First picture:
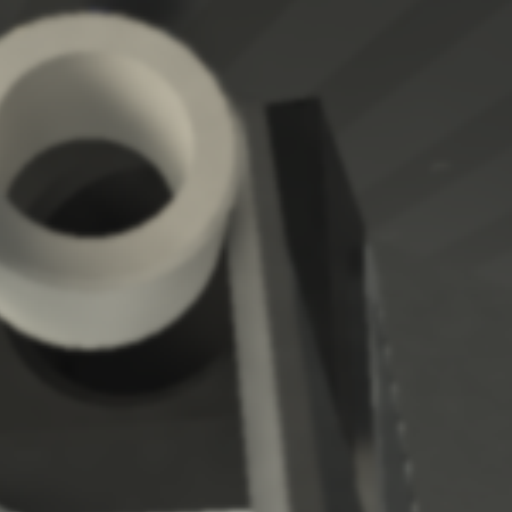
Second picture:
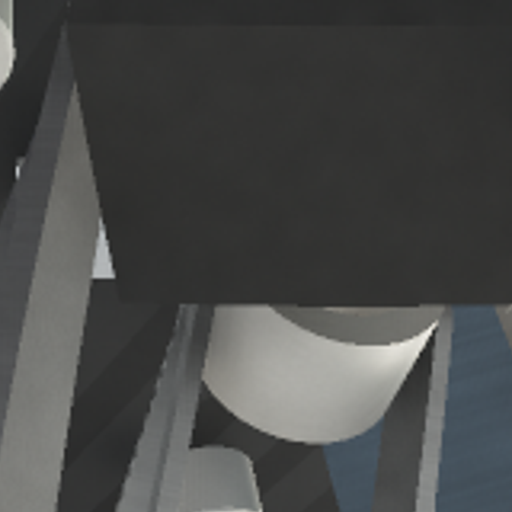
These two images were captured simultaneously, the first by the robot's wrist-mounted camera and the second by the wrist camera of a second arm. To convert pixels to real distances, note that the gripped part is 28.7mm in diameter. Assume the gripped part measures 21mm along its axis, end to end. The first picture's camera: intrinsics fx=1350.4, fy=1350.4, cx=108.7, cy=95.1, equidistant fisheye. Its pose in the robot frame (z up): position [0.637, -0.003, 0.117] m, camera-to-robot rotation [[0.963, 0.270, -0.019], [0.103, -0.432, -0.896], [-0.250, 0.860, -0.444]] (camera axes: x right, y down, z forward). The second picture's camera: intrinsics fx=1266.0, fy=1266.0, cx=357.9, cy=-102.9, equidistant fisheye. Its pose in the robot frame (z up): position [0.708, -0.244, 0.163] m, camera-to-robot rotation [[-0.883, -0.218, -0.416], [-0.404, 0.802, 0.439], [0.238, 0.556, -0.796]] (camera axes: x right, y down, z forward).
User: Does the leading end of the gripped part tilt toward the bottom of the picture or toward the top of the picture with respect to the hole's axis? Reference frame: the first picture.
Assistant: up
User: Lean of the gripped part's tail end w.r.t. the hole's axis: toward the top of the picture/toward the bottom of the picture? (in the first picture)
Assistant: down
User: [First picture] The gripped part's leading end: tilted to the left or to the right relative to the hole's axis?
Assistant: left
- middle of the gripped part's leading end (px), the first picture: [89, 219]
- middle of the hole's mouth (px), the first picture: [131, 270]
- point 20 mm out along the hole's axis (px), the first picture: [75, 199]
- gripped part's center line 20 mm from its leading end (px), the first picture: [90, 147]
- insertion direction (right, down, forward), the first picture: [0.31, 0.48, 0.82]
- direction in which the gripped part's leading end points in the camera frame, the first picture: [-0.02, 0.42, 0.91]
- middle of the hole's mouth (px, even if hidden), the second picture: [339, 178]
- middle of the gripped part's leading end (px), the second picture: [342, 258]
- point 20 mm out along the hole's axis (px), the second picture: [340, 285]
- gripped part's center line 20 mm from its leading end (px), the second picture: [295, 356]
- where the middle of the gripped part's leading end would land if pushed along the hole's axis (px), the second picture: [341, 178]
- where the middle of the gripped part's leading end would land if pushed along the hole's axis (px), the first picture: [129, 270]
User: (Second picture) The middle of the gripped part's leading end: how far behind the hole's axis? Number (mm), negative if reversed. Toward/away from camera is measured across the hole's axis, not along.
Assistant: 0
